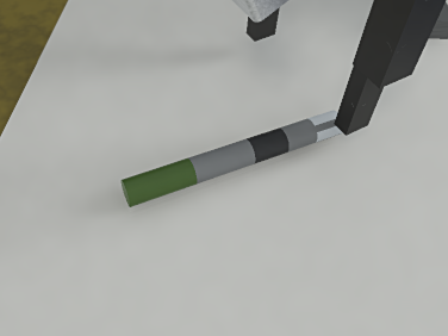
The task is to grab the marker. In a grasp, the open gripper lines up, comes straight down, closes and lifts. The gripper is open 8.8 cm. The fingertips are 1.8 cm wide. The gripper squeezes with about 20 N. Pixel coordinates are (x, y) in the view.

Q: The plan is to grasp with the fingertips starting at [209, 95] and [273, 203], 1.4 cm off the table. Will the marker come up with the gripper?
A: No.
